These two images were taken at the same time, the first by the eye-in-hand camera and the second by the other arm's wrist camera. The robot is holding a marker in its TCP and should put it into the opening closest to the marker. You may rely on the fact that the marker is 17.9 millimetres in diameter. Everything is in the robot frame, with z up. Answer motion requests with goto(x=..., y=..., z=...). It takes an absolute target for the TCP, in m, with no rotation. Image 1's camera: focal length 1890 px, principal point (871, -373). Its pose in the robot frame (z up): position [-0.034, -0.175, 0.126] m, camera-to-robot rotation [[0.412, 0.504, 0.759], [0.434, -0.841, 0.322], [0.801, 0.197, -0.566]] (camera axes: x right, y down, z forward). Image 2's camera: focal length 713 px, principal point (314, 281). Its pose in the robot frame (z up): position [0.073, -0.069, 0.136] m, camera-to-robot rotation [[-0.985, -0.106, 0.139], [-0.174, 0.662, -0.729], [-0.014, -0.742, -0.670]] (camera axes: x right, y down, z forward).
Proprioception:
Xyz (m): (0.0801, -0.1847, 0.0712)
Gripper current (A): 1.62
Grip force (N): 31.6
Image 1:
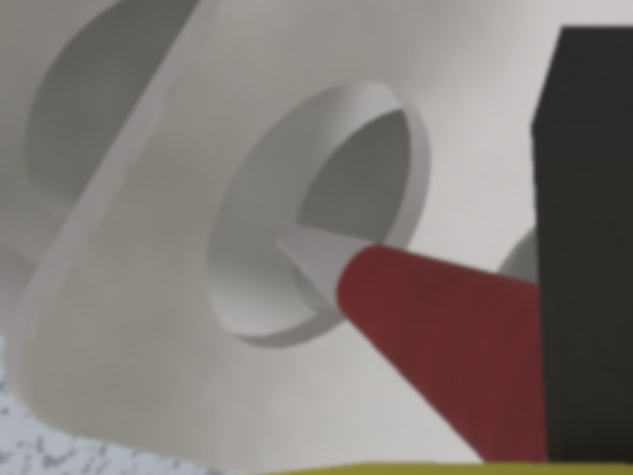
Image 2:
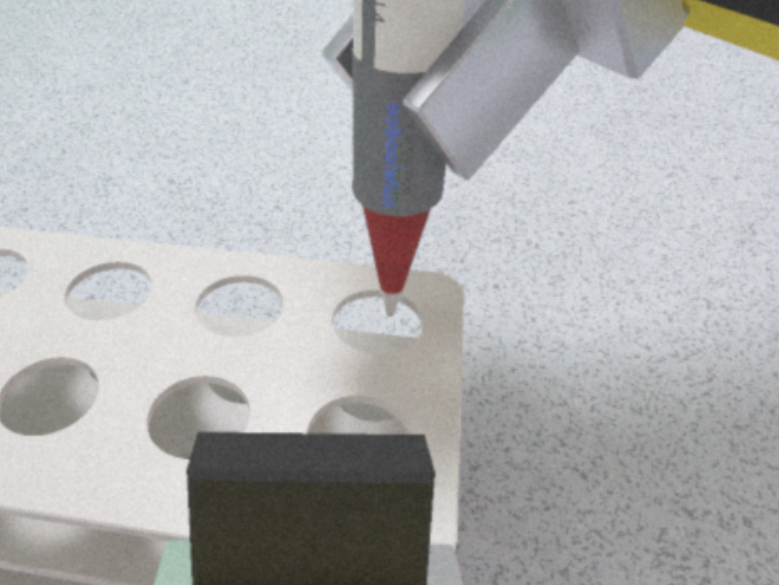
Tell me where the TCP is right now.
(0.0801, -0.1847, 0.0712)
